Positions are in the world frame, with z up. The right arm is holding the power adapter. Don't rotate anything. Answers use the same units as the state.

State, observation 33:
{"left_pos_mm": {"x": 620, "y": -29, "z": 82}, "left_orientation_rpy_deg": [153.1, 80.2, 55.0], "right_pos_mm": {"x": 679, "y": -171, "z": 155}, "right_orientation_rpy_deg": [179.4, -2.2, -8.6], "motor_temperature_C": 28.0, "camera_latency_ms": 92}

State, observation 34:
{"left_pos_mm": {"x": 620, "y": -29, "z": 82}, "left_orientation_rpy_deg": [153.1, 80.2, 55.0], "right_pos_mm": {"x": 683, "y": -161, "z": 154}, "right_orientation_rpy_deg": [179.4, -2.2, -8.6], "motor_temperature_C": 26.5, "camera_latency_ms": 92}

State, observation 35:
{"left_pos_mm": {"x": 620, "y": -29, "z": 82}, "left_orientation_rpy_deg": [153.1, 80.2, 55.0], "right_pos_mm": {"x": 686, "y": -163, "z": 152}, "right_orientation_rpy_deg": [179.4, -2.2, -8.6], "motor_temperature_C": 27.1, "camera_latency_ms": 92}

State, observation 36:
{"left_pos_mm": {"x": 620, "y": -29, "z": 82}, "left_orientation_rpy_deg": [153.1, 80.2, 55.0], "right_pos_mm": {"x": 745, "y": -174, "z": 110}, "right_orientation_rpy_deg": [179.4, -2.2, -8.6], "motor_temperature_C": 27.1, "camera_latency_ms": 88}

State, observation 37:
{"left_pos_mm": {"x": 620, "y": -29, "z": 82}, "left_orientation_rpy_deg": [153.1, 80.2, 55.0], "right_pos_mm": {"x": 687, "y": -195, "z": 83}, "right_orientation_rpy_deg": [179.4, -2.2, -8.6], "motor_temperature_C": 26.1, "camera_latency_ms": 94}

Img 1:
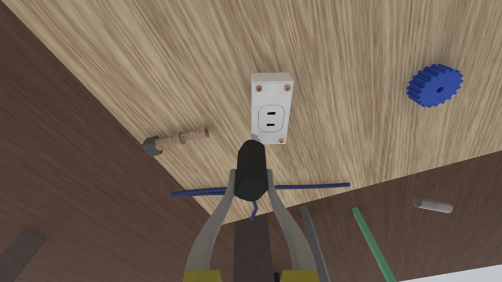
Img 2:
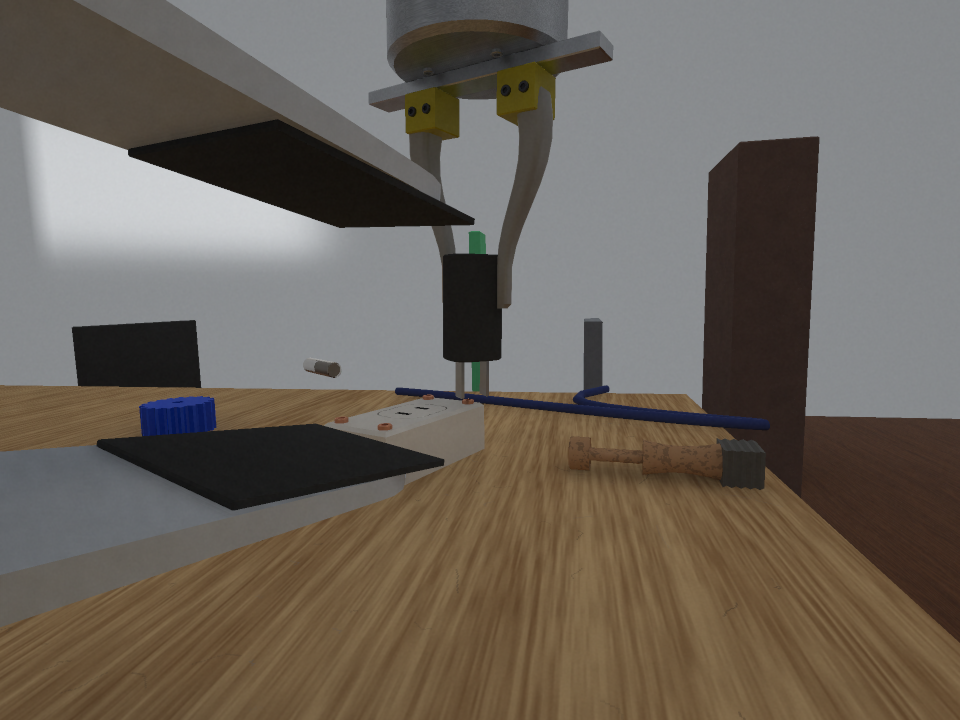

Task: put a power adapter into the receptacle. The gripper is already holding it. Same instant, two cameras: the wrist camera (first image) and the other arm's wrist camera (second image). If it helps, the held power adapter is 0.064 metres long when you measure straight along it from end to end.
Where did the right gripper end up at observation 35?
{"x": 686, "y": -163, "z": 152}
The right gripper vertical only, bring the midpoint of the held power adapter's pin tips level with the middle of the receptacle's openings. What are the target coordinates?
{"x": 687, "y": -195, "z": 78}
